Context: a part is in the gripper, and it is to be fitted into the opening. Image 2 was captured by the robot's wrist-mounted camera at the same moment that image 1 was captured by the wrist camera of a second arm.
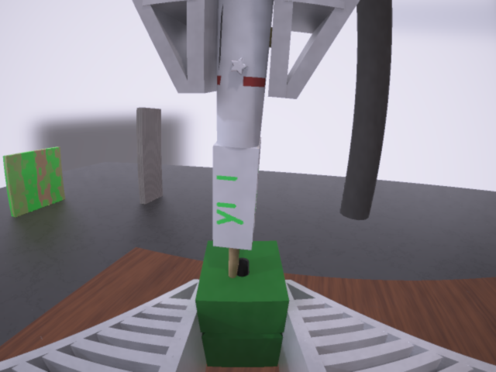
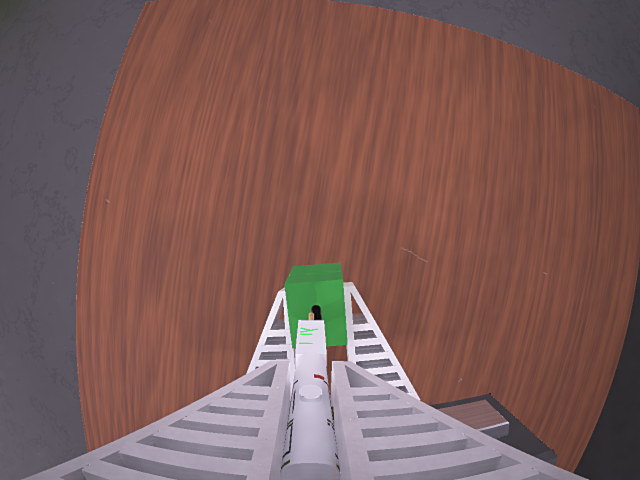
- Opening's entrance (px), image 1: (242, 266)
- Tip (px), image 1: (233, 269)
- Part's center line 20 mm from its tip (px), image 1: (237, 168)
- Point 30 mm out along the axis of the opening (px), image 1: (243, 102)
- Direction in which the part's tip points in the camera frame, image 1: [-0.06, 0.92, 0.40]
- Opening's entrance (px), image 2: (316, 315)
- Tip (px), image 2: (311, 320)
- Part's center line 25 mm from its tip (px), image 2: (310, 370)
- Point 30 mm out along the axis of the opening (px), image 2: (310, 371)
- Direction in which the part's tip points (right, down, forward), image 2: [-0.02, -0.18, 0.98]
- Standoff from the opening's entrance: 0.2 mm
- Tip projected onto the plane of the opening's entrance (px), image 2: (311, 320)
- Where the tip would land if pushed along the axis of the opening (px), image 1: (233, 270)
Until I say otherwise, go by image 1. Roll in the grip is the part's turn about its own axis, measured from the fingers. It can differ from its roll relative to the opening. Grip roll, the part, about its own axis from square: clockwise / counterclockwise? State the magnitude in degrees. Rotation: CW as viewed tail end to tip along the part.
0°
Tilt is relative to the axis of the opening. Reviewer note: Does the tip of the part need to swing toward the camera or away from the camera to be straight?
The tip needs to swing 3° toward the camera.
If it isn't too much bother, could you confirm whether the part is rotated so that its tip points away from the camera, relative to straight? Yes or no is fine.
Yes
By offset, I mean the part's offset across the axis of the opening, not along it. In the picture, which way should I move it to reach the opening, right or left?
right
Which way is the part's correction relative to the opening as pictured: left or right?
Right
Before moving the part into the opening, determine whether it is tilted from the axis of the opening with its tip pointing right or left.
Left
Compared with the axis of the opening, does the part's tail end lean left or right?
Right
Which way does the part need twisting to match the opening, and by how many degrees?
Counterclockwise, 6°
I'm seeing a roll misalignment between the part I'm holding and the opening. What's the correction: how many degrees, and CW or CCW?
6° CCW
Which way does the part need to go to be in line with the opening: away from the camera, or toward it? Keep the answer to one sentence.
It needs to go away from the camera.
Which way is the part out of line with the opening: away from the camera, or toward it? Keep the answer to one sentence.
It is out of line toward the camera.
